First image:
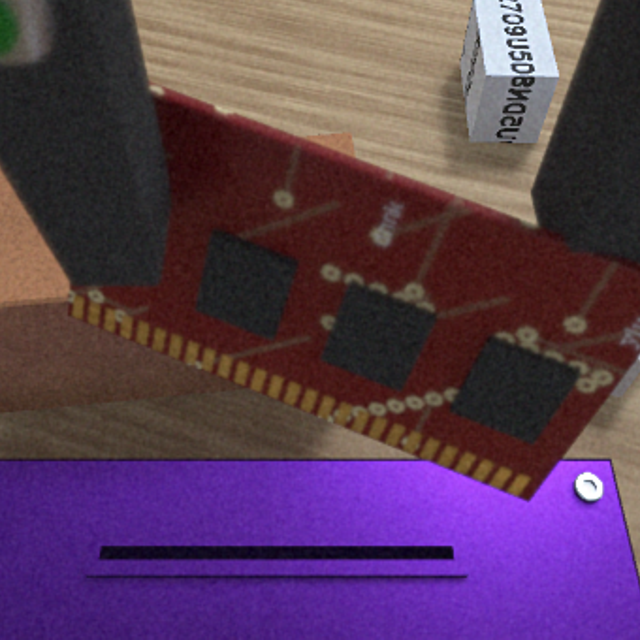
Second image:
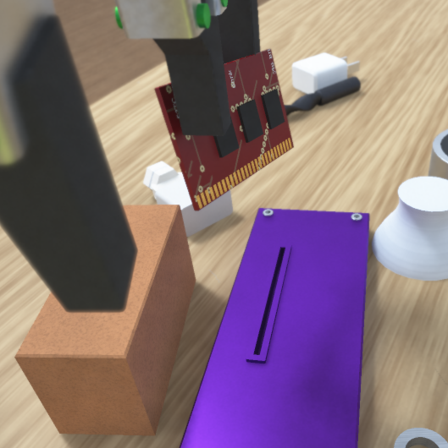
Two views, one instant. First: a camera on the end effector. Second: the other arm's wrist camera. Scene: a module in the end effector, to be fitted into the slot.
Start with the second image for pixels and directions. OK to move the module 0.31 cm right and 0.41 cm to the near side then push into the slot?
No. Swing the module's rear end 9 degrees right and 16 degrees to the near side, pivoting on its leading end. Turn it 19 degrees counterclockwise, as seen from its rear end. Then make that move, and slide it straight in.

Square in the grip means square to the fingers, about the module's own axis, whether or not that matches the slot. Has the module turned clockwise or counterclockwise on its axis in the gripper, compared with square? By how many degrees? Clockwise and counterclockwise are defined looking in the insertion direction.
17 degrees clockwise
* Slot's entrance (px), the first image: (276, 553)
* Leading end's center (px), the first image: (293, 401)
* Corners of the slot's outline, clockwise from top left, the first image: (102, 546), (450, 546), (452, 560), (100, 560)
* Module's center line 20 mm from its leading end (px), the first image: (338, 276)
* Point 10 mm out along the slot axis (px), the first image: (274, 535)
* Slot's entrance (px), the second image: (271, 295)
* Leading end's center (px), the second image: (250, 175)
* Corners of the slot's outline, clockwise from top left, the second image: (280, 247), (285, 247), (259, 354), (253, 353)
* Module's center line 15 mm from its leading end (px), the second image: (237, 128)
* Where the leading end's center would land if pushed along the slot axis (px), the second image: (262, 288)
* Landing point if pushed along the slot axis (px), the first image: (297, 527)

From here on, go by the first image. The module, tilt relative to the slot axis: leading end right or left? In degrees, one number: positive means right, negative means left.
-13

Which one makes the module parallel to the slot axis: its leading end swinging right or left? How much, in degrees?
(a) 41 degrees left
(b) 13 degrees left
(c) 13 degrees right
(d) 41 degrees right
c
